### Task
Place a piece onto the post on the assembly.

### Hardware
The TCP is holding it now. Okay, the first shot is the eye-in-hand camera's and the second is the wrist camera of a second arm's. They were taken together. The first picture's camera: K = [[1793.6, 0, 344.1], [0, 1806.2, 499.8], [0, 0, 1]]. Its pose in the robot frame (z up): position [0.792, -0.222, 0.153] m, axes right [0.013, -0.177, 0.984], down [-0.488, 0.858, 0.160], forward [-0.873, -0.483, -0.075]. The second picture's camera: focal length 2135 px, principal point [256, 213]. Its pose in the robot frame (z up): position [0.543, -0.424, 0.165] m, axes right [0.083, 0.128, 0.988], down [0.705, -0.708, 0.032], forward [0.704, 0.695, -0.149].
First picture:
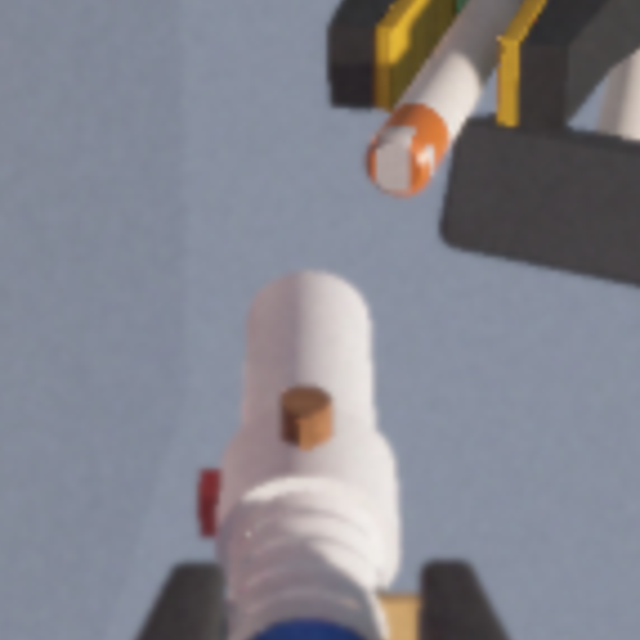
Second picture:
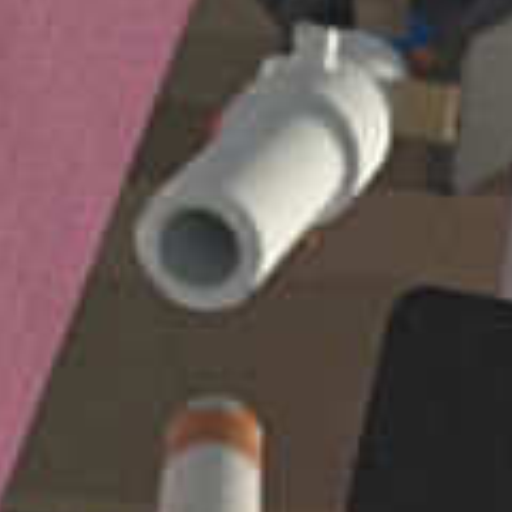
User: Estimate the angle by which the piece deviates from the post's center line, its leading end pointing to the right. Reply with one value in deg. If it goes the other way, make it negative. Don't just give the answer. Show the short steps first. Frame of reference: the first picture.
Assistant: Leading end at [307, 323]
30 mm back along its center line: [307, 534]
If it were straight, that would be at [185, 516]
The difference has a component of 117.0 px to the right
At about 12.93 px/mm, that's 117.0 / 12.93 = 9.0 mm
Its tail end leans asin(9.0 / 30) = 17° that way, so its leading end points to the left
Answer: -17

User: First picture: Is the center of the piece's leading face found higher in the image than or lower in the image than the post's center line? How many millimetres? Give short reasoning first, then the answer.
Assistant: Leading end at [307, 323], post at [395, 168]
Gap along the axis ≈ 20.3 mm
Pushed straight on, it lands at [371, 222]
Its miss has a component of 56.9 px toward the bottom of the picture
Scale that way ≈ 9.66 px/mm
Offset = 56.9 / 9.66 = 5.9 mm
Answer: lower, 5.9 mm

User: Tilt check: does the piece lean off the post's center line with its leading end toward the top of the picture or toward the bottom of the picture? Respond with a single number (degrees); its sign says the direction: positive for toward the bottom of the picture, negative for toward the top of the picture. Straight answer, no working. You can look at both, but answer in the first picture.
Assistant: -1

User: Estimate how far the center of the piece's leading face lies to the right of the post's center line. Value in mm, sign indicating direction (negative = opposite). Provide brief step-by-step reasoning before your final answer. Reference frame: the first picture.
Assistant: Leading end at [307, 323], post at [395, 168]
Gap along the axis ≈ 20.3 mm
Pushed straight on, it lands at [371, 222]
Its miss has a component of 23.4 px to the left
Scale that way ≈ 10.2 px/mm
Offset = 23.4 / 10.2 = 2.3 mm
Answer: -2.3
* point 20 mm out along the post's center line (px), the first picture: [333, 264]
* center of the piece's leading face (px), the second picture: [198, 247]
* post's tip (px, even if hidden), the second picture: [214, 433]
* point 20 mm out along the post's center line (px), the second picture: [223, 319]
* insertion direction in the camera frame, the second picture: [-0.02, 0.36, -0.93]
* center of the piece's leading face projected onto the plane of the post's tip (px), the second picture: [186, 355]

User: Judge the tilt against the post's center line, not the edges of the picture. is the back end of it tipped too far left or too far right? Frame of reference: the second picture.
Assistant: right

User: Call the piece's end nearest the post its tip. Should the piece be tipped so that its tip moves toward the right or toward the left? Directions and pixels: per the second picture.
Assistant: Its tip should move toward the right.
